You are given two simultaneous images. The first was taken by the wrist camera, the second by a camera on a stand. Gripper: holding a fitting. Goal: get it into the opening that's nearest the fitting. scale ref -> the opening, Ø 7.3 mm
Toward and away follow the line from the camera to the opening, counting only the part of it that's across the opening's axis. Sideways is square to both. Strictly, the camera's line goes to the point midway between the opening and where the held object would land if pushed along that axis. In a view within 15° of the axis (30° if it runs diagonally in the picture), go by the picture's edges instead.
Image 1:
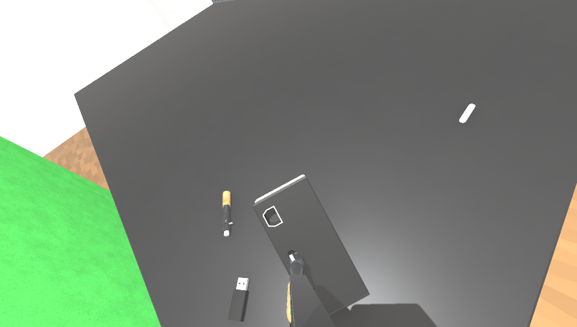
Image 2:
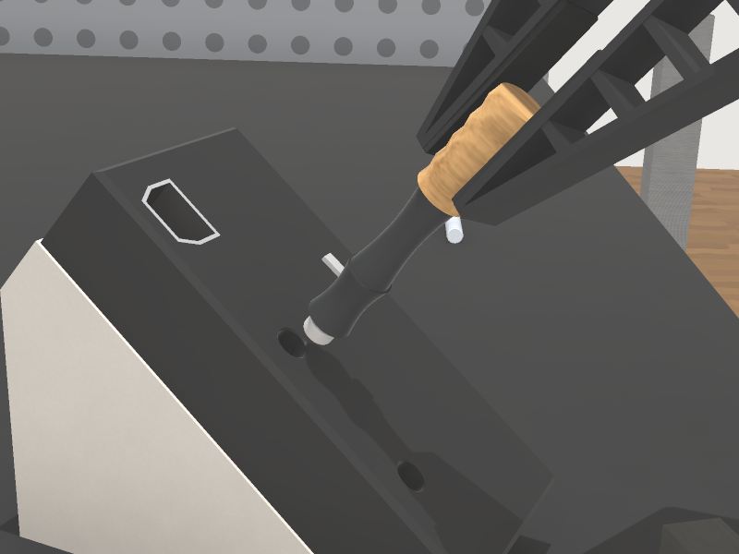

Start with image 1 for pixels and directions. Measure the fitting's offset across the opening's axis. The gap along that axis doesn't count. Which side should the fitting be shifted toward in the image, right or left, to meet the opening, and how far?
Left, 3.3 mm
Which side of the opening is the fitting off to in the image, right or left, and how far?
Right, 3.3 mm
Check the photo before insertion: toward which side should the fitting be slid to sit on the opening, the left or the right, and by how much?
The left, 3.3 mm
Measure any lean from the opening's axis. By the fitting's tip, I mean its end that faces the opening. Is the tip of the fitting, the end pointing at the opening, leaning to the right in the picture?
Yes
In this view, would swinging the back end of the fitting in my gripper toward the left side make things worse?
Yes
